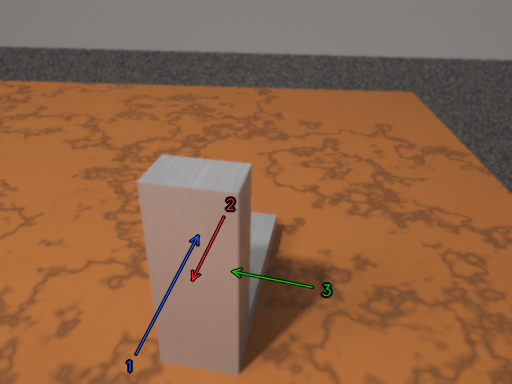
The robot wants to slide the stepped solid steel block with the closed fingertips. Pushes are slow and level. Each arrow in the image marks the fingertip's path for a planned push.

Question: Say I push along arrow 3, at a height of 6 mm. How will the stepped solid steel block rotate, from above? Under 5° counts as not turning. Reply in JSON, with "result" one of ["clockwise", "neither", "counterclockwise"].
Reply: {"result": "counterclockwise"}
